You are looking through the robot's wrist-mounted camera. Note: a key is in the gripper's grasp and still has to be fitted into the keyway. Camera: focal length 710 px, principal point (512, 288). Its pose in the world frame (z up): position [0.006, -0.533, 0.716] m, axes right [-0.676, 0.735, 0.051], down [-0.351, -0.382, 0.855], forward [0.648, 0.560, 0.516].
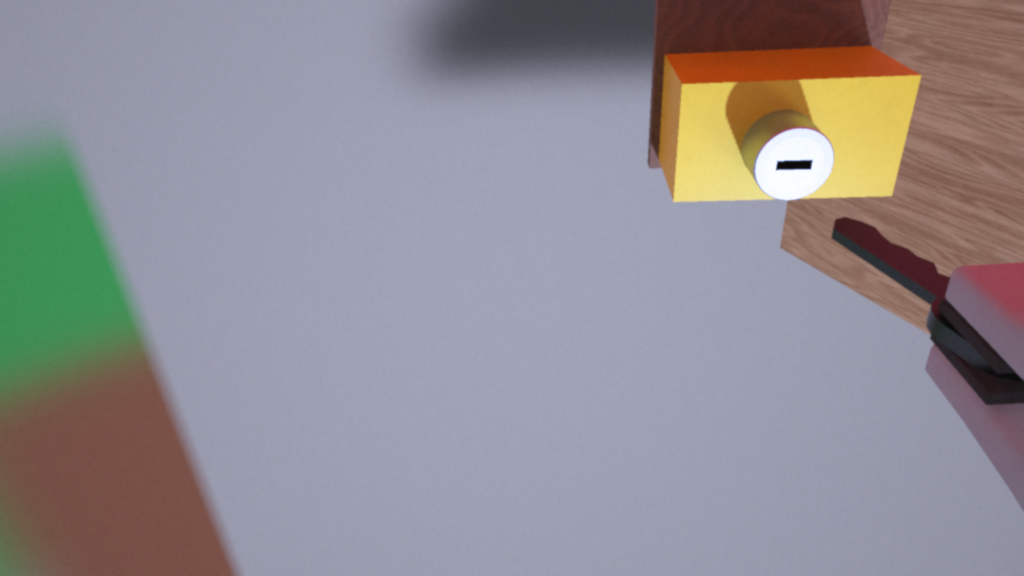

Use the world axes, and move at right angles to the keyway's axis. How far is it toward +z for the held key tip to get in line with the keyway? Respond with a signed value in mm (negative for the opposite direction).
0.1
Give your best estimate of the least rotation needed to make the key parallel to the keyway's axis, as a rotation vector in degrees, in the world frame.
[2, -2, 21]
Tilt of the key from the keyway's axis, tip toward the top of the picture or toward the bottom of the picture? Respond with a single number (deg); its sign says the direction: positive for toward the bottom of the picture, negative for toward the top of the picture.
-1.2
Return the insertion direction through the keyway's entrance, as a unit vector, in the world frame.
[0.70, 0.71, 0.00]
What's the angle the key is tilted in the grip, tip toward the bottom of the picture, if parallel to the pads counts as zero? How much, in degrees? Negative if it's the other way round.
-2.8
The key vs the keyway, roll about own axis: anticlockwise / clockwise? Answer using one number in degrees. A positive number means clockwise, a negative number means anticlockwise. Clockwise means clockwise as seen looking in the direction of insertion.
-1.5
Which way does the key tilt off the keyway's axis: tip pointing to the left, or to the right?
Left
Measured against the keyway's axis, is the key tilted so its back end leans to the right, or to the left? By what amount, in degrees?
Right, 21.2°
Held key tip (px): (839, 222)
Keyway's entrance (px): (794, 165)
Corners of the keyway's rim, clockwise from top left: (776, 160), (813, 159), (811, 169), (775, 170)
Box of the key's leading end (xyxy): [833, 216, 845, 228]
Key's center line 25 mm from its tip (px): (934, 283)
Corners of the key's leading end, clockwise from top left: (835, 219), (845, 216), (843, 226), (833, 228)
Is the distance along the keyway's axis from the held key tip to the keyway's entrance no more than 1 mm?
No
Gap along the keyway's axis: 32.6 mm
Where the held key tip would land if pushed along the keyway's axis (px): (793, 164)
